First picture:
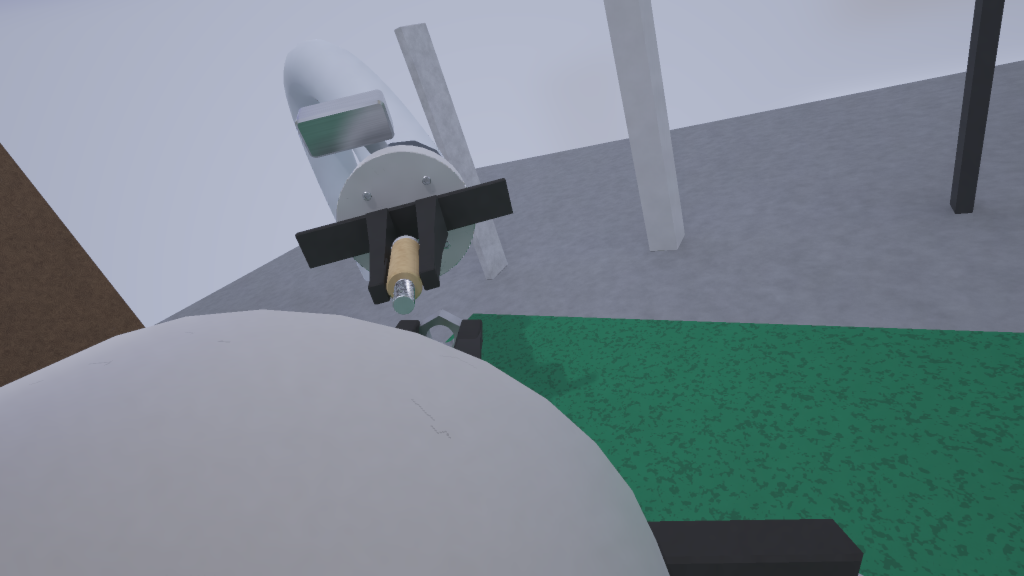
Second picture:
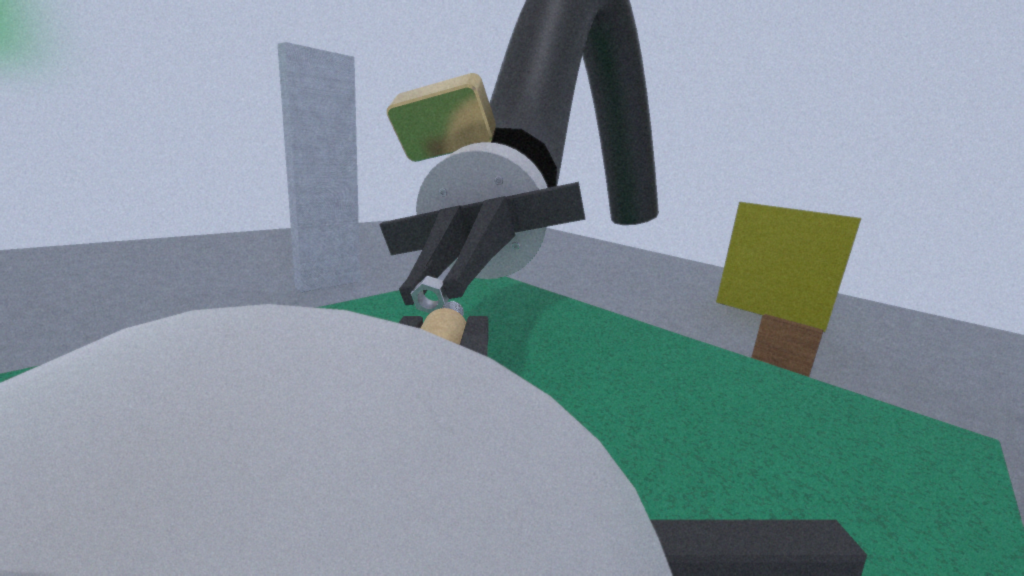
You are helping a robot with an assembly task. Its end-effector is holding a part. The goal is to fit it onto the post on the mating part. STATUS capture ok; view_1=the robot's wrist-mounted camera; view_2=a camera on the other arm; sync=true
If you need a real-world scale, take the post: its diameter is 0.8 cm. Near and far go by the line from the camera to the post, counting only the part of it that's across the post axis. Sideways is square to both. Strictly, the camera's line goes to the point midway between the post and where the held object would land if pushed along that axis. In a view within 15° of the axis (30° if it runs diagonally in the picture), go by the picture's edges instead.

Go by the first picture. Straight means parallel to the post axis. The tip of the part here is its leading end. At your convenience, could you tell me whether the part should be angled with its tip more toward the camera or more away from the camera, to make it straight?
Toward
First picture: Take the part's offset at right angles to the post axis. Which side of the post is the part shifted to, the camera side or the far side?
The camera side, 1.2 mm.
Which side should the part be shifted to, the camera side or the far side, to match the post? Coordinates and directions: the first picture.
The far side, 1.2 mm.
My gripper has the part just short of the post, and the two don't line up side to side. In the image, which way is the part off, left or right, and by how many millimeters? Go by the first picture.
Right, 13.1 mm
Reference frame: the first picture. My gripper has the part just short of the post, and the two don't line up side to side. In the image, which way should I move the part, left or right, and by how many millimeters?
Left, 13.1 mm
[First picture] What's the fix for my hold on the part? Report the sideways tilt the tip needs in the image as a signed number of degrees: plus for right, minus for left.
-11°
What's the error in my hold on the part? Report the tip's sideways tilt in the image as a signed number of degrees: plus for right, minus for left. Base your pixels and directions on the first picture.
11°
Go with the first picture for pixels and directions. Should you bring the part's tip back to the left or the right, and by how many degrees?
The left, 11°
